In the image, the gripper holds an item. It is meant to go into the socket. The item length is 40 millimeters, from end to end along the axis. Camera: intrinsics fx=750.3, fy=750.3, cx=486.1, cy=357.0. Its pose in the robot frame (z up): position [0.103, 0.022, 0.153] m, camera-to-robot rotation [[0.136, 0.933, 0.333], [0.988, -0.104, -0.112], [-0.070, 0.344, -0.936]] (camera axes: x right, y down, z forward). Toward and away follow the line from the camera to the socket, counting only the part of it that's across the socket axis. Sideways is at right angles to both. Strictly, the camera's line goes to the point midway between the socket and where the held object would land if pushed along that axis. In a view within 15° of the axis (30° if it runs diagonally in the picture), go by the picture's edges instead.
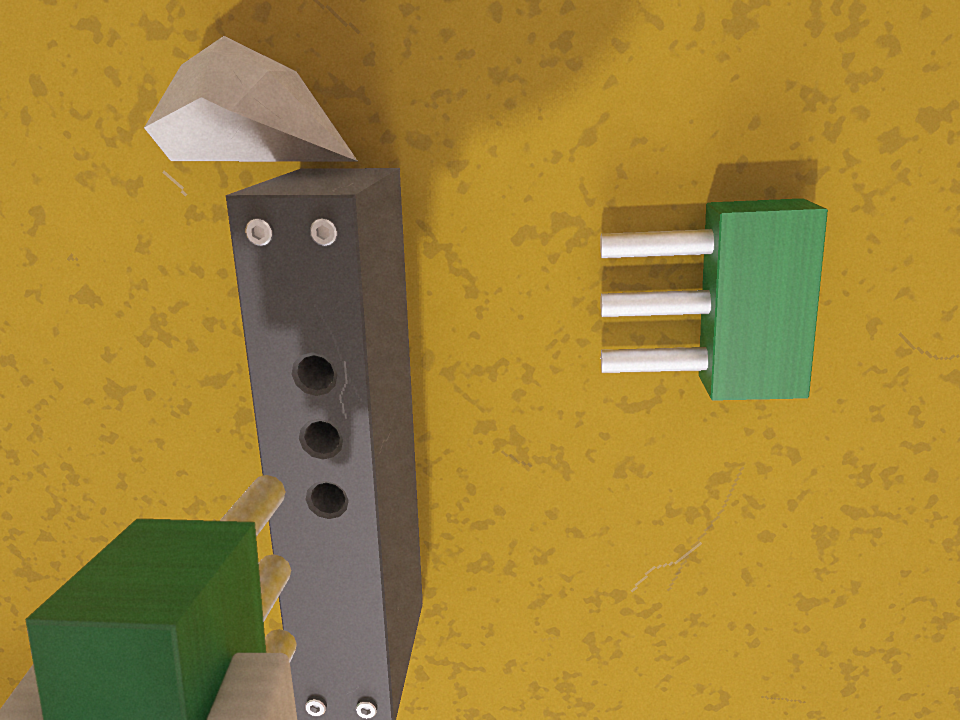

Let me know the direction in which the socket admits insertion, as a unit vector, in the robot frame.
[0.00, 0.00, -1.00]
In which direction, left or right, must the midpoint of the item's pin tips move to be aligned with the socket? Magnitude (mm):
4 mm left
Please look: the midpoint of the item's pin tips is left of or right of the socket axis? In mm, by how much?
4 mm right
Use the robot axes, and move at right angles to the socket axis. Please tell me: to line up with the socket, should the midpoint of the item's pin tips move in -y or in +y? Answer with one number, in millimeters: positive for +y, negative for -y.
0
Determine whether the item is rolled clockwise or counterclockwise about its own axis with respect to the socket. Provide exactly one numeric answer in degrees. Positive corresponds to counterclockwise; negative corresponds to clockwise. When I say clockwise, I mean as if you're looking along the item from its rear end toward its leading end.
0
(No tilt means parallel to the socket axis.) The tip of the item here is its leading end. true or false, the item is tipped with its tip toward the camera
false
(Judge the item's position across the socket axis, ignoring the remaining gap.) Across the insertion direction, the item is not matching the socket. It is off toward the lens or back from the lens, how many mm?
Back from the lens, 5 mm.
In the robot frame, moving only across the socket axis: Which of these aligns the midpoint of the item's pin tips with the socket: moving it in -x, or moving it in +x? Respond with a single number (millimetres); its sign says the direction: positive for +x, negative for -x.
-7
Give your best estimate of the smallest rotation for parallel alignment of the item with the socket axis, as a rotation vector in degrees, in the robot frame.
[1, 5, 0]
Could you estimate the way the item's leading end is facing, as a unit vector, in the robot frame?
[0.09, -0.02, -1.00]
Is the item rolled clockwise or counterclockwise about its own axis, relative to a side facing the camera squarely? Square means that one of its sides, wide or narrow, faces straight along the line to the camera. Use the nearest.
counterclockwise
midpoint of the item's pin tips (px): [274, 569]
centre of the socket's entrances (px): [320, 439]
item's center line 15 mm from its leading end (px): [233, 634]
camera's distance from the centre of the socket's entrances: 13.3 cm
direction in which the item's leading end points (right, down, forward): [0.06, -0.26, 0.96]
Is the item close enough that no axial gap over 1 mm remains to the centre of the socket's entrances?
no
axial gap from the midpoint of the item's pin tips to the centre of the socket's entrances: 27 mm
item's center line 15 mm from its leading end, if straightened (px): [233, 644]
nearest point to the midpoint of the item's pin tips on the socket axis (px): [265, 528]
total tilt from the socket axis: 5°
